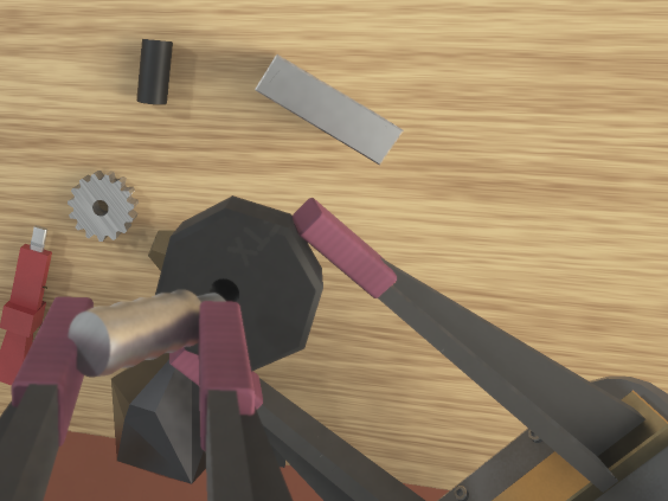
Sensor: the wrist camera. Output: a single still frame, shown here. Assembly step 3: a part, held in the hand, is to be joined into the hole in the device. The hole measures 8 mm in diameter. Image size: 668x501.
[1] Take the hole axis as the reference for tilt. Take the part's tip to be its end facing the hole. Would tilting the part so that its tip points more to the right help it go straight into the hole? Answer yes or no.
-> no
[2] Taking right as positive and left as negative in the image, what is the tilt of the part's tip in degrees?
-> 27°
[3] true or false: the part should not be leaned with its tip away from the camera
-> true
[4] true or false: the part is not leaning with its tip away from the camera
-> false
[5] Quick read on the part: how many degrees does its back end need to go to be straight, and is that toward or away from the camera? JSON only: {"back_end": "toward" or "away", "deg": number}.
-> {"back_end": "away", "deg": 3}
